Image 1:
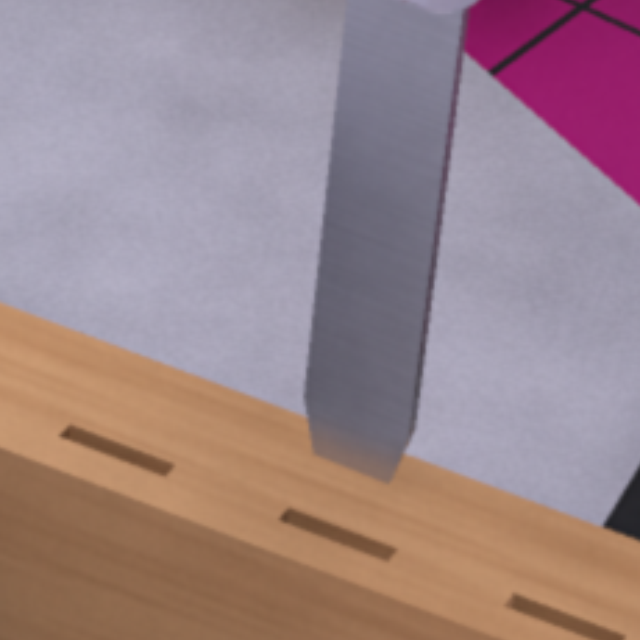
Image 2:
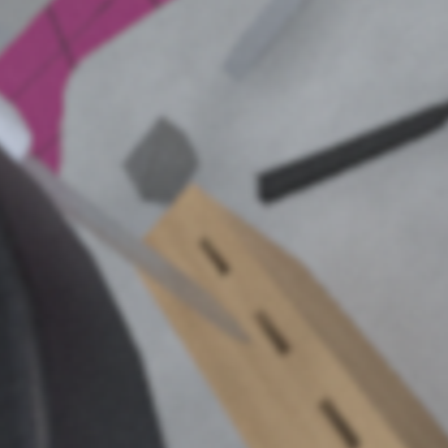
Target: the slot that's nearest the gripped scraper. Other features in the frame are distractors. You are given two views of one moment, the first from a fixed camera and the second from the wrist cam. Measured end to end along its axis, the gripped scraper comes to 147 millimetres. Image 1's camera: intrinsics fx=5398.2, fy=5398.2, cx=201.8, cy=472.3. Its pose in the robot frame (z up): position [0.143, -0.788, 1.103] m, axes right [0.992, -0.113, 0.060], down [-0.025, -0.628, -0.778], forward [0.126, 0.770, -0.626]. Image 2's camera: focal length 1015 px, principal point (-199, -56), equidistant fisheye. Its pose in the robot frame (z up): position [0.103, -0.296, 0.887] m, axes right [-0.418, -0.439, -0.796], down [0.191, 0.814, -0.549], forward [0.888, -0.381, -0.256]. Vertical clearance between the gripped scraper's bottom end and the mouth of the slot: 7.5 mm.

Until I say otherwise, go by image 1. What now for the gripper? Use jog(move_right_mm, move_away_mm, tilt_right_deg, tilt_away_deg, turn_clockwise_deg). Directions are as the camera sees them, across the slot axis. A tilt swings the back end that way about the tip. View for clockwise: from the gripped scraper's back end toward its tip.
jog(-0.9, -2.6, -1, 4, 1)
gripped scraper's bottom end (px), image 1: (353, 467)
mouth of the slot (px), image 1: (337, 534)
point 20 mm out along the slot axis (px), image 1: (351, 390)
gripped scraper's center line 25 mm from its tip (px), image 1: (373, 293)
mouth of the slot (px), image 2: (271, 332)
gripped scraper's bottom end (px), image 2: (241, 330)
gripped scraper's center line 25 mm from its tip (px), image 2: (165, 273)
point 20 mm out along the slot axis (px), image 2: (213, 296)
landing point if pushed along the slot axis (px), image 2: (262, 343)
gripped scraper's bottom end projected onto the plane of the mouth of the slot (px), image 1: (347, 520)
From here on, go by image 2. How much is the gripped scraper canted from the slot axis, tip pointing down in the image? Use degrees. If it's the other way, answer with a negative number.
4
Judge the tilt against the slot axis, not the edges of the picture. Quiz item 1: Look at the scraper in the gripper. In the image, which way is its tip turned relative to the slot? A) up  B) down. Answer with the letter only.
B
